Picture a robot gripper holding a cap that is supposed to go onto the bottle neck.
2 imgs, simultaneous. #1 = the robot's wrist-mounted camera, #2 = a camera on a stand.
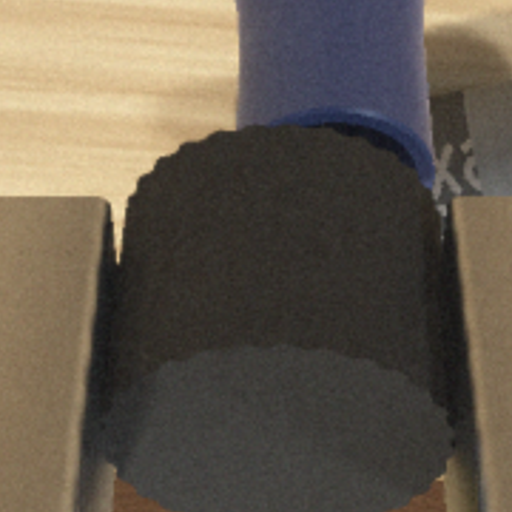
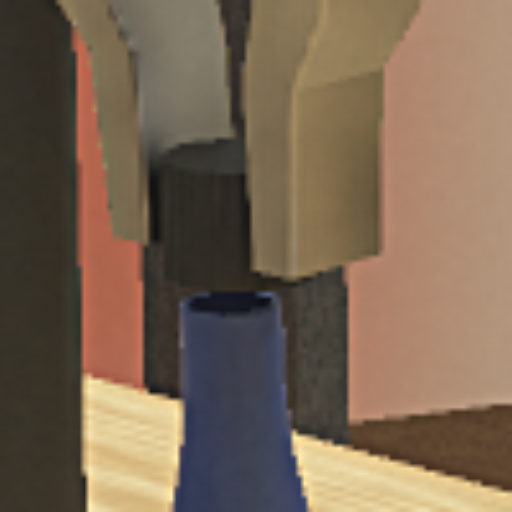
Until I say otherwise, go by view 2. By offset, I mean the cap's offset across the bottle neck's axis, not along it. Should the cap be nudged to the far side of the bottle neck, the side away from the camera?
Yes
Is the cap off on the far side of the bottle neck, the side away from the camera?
No
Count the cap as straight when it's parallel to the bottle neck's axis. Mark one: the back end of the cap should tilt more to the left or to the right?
left
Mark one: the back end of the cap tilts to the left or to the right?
right
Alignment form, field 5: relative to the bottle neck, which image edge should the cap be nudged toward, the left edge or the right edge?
Left edge
